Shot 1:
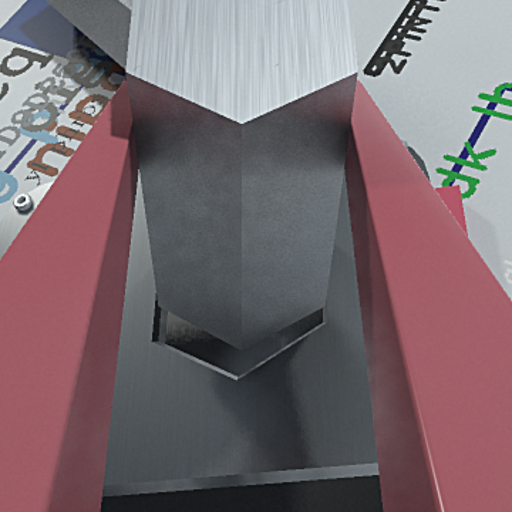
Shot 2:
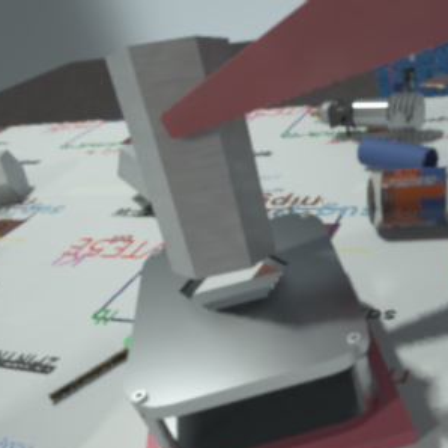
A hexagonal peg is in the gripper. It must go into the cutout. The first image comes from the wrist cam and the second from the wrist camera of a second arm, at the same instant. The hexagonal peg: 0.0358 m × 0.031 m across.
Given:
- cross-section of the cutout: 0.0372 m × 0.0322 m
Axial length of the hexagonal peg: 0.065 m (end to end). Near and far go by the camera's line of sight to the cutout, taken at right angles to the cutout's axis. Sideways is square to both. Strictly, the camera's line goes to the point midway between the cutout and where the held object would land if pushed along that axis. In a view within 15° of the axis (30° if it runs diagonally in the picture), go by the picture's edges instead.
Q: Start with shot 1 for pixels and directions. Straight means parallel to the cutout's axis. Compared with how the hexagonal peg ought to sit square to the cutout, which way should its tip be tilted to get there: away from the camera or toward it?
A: Toward it
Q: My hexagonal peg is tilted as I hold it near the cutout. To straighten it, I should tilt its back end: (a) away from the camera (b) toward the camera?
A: a
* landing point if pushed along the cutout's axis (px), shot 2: x=229, y=275
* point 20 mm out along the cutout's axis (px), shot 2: x=215, y=225
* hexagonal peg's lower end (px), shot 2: x=225, y=261
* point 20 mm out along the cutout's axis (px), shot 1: x=211, y=228
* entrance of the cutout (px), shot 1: x=239, y=287
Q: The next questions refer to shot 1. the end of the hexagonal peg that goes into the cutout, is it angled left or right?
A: left
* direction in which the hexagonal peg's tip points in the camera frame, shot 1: [0.00, 0.63, 0.78]
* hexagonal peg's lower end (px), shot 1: x=241, y=264
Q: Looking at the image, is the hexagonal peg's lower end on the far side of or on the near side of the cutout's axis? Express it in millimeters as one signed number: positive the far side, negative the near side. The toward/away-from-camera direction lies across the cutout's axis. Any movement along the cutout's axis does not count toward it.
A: 1
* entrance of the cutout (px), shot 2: x=234, y=277
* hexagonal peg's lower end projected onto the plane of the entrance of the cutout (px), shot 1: x=248, y=279
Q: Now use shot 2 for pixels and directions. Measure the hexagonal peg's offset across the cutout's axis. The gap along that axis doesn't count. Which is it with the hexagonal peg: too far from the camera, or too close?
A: Too far from the camera, 2 mm.
